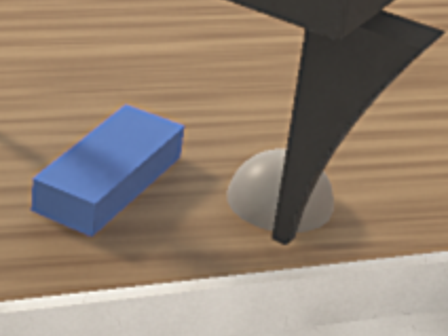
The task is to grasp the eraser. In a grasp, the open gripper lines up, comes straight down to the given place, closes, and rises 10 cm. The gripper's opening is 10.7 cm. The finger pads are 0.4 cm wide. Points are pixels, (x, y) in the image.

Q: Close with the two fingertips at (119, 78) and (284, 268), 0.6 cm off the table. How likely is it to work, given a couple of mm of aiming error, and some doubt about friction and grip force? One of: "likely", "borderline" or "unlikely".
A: unlikely
